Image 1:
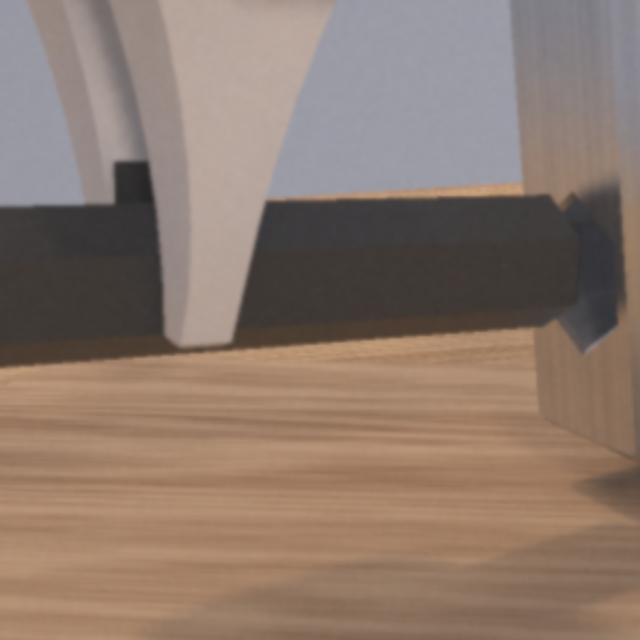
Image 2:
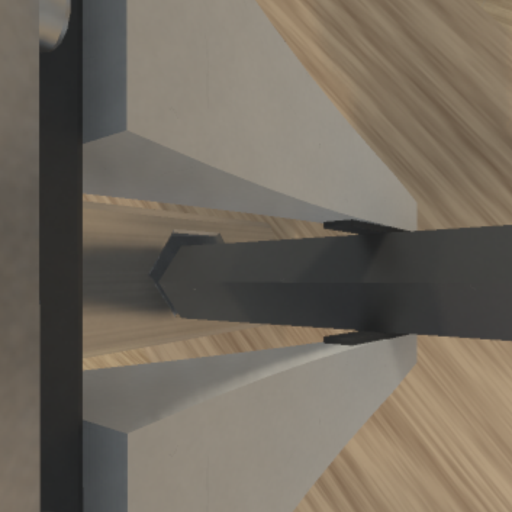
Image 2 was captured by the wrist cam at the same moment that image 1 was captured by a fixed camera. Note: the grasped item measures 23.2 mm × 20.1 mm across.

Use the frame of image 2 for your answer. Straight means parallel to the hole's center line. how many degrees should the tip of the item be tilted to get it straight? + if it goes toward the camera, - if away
+7°

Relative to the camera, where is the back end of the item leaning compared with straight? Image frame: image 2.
Toward the camera

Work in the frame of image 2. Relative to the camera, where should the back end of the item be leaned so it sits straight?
Away from the camera

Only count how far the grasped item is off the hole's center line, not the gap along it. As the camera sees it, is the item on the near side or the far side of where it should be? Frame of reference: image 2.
the near side

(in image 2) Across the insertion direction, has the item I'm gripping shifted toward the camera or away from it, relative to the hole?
It has shifted toward the camera.

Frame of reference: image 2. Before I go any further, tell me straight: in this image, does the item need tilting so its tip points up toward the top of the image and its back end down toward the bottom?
Yes

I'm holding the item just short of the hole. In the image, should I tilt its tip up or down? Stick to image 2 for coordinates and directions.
Up

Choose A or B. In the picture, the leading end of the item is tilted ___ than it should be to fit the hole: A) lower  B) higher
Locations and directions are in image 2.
A

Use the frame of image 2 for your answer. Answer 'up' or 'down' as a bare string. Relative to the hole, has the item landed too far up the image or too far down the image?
down

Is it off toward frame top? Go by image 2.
No

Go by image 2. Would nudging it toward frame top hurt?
No

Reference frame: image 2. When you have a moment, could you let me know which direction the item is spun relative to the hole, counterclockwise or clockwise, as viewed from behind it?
Clockwise

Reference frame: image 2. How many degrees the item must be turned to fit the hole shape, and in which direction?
3° counterclockwise

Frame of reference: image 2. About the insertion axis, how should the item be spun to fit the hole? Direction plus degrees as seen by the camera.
CCW 3°
